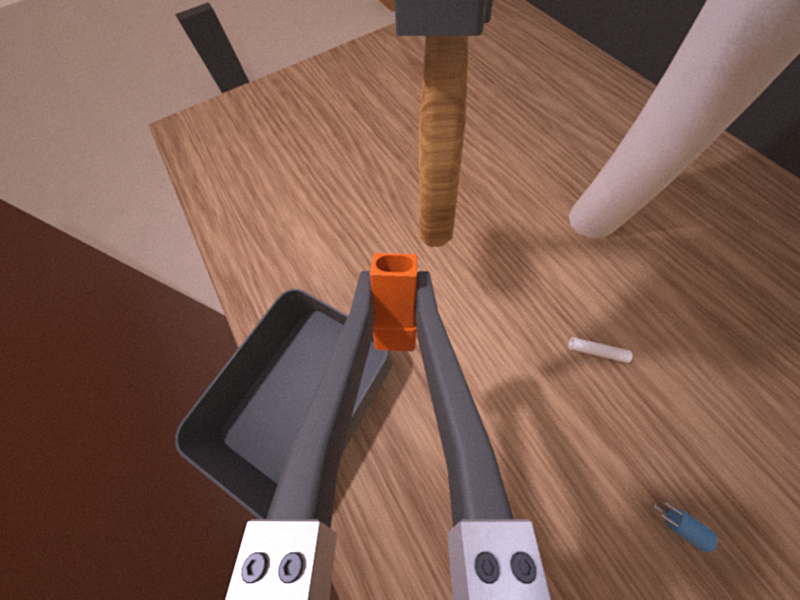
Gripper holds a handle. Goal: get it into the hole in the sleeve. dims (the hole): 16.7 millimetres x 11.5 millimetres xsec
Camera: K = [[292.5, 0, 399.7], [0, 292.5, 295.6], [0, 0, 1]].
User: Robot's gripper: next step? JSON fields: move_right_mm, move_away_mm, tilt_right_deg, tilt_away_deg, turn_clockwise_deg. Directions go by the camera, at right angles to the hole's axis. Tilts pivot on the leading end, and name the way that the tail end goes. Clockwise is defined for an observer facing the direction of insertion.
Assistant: {"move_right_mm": -17.9, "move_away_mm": -11.9, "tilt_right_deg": 3, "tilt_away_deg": 5, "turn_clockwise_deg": 4}

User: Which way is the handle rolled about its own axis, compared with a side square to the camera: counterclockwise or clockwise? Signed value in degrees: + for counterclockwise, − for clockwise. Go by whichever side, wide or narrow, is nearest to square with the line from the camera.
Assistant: +8

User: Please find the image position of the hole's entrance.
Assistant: x=394, y=263

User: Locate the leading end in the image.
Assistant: x=435, y=242

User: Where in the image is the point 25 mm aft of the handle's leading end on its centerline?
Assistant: x=438, y=193

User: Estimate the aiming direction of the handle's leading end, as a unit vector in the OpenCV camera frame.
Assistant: [0.05, 0.63, 0.78]

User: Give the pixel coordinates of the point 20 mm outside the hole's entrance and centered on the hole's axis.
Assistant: x=393, y=223

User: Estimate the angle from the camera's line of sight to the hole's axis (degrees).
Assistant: 50

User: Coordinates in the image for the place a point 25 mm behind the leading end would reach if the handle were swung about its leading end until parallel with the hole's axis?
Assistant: x=441, y=190

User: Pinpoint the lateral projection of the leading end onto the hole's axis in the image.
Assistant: x=394, y=257

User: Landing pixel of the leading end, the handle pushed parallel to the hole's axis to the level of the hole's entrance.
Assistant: x=435, y=248

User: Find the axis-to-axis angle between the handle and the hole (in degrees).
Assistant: 6
